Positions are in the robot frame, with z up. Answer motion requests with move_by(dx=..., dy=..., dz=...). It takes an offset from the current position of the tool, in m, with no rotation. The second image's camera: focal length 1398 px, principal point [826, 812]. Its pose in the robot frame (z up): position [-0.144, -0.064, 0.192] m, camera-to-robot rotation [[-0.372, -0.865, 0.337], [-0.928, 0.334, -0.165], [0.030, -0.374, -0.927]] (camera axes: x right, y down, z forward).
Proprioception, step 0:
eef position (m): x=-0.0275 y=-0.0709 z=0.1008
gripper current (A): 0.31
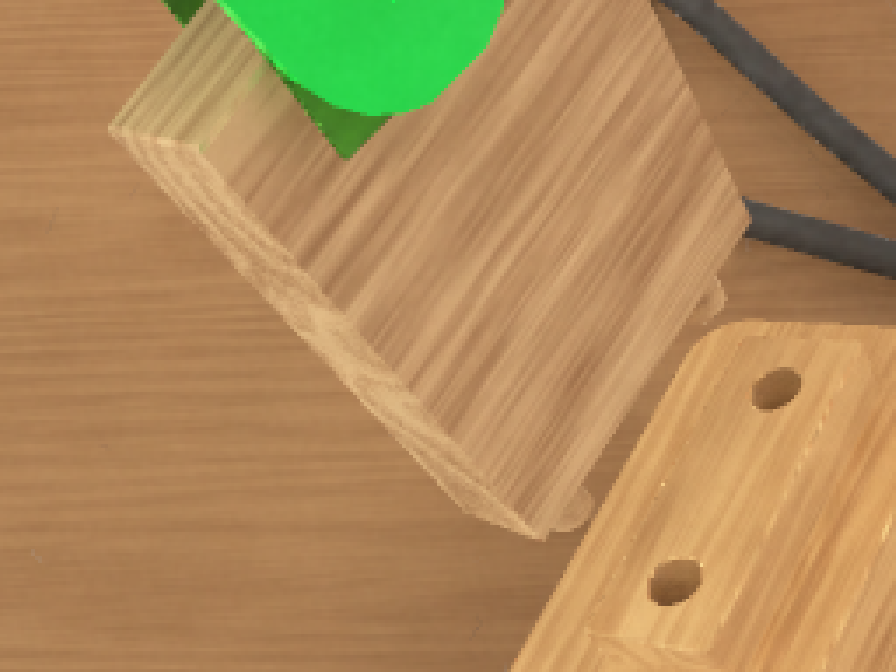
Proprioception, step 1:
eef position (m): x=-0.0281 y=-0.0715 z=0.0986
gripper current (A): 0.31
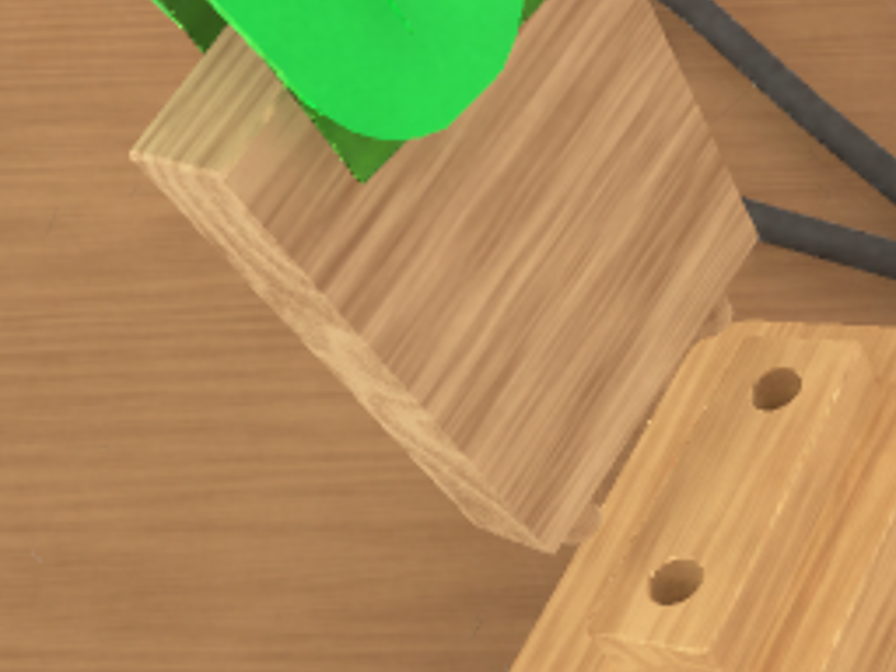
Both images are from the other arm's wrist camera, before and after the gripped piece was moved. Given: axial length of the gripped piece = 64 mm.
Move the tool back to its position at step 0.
move_by(dx=0.0006, dy=0.0006, dz=0.0022)

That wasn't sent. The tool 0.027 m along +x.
move_by(dx=0.0270, dy=0.0000, dz=0.0000)

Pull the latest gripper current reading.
0.31 A
